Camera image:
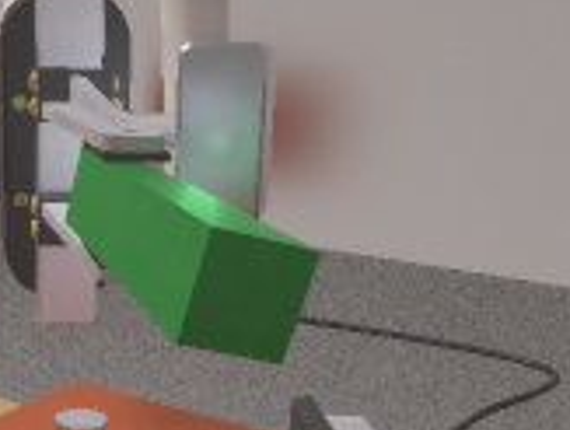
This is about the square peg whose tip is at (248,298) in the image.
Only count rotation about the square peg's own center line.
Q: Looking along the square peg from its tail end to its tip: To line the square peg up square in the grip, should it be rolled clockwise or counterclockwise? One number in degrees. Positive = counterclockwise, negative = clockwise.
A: -13

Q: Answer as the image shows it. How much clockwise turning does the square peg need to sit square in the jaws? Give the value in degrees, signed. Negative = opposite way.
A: -13

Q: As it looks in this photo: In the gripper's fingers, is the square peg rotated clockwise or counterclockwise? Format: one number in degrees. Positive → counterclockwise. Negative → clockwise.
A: -13

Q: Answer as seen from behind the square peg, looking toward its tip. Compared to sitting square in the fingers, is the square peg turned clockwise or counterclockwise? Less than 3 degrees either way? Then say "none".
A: counterclockwise
